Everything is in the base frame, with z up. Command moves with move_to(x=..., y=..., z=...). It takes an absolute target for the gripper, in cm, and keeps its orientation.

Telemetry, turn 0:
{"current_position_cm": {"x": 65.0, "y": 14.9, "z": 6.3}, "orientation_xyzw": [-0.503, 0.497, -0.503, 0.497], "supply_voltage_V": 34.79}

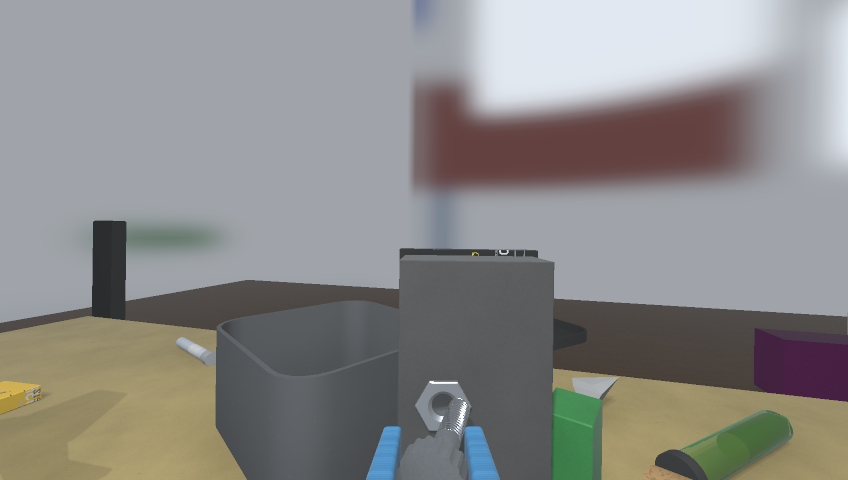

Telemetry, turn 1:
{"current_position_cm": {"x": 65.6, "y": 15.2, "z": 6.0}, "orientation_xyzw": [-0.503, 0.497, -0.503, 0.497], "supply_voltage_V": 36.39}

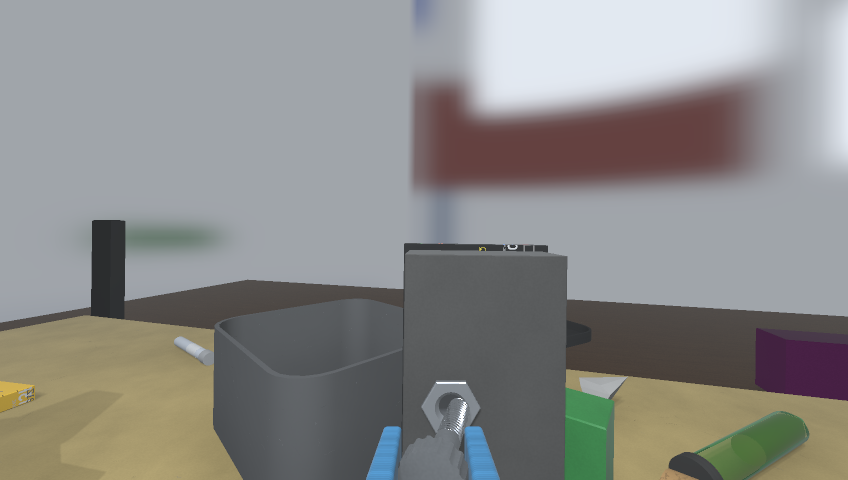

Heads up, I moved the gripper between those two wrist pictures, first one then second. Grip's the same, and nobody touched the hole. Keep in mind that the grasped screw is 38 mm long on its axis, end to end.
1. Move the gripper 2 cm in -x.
move_to(x=63.6, y=15.2, z=6.0)
